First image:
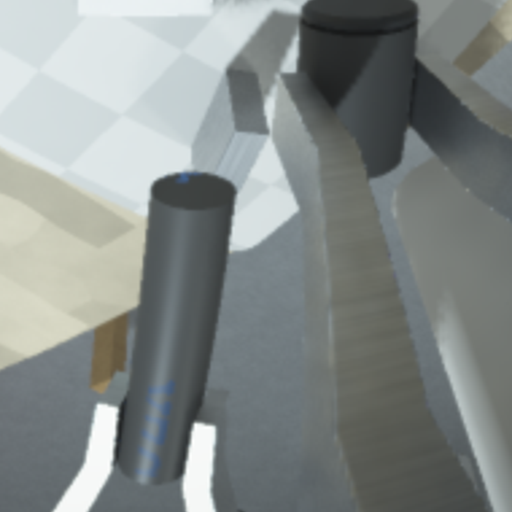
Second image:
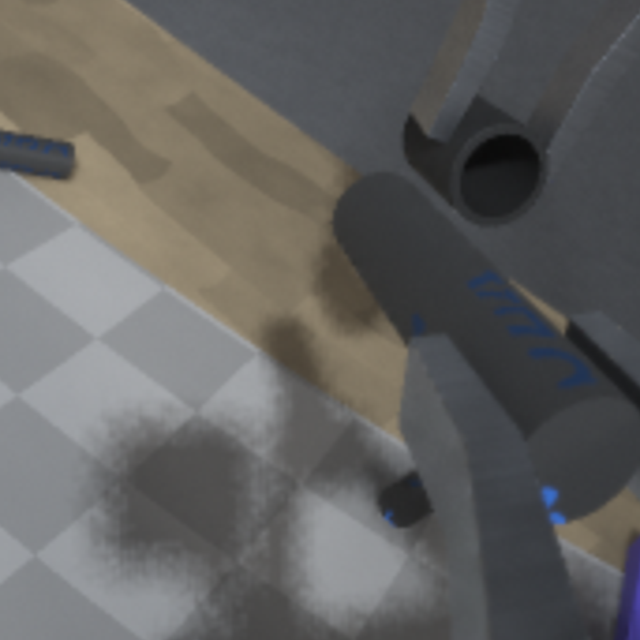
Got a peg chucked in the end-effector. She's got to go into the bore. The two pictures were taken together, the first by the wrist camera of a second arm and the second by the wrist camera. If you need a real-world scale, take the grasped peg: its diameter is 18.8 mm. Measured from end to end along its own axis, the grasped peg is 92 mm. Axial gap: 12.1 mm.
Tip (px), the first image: (193, 189)
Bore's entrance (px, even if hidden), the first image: (345, 156)
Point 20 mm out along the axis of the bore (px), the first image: (333, 236)
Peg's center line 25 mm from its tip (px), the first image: (182, 279)
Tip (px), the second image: (378, 216)
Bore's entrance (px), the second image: (500, 176)
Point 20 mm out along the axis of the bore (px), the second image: (539, 207)
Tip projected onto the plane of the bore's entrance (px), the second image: (361, 196)
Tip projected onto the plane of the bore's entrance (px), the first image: (197, 142)
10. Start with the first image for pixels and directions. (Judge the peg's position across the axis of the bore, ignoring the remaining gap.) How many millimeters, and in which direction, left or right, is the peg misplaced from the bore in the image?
31.1 mm, left
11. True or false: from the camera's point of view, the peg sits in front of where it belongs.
False
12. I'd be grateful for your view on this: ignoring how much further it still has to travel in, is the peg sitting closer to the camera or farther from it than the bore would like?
farther
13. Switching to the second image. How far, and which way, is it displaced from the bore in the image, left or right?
31.4 mm left
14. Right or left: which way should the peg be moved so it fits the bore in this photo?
right
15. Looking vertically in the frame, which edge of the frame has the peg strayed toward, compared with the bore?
The bottom edge
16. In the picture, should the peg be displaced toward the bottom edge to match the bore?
No
